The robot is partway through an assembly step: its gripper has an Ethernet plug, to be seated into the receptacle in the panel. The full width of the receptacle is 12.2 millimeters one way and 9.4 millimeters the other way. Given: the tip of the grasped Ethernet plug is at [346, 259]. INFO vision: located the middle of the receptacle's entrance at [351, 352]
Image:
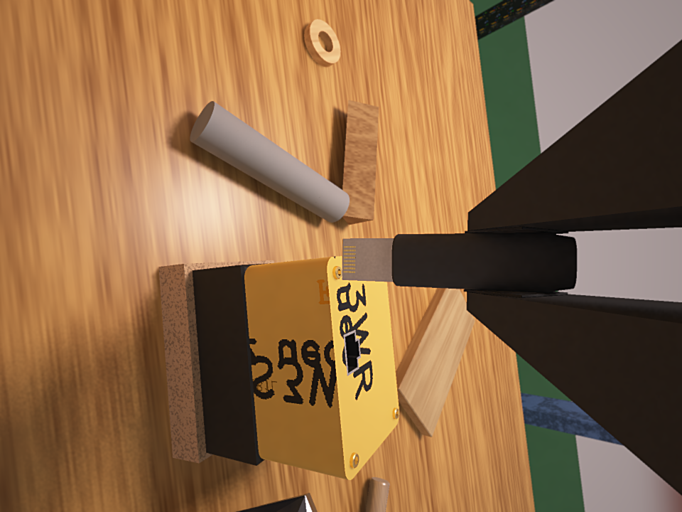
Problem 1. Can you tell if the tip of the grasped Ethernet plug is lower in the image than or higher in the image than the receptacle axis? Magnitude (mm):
Higher, 29 mm
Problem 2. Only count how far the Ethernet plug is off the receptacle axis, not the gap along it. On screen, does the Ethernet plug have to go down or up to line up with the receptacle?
Down
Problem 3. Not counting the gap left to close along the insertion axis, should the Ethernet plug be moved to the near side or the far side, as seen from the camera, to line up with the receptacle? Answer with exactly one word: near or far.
far
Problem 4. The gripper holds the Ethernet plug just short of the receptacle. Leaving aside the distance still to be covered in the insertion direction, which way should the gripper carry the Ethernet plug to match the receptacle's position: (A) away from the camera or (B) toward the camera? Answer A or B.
A
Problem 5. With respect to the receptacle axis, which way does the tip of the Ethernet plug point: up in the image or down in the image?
Up
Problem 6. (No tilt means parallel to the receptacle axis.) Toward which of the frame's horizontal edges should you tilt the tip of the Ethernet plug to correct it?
Toward the bottom edge
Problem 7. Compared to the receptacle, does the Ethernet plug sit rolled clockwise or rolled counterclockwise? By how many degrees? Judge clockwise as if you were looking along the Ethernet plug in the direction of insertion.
Clockwise, 1 degree
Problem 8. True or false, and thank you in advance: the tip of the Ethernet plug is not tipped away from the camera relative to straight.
True
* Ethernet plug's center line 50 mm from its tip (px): [544, 262]
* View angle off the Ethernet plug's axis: 69 degrees
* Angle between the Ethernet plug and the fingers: 38 degrees
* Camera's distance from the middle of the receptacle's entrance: 12.7 cm
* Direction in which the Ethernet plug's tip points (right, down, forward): [-0.93, -0.01, 0.38]
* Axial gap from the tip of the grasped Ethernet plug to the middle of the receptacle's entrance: 12 mm
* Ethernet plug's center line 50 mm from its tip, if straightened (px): [546, 238]
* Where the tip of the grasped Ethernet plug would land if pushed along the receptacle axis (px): [313, 262]
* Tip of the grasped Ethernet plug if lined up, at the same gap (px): [382, 353]
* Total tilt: 10 degrees
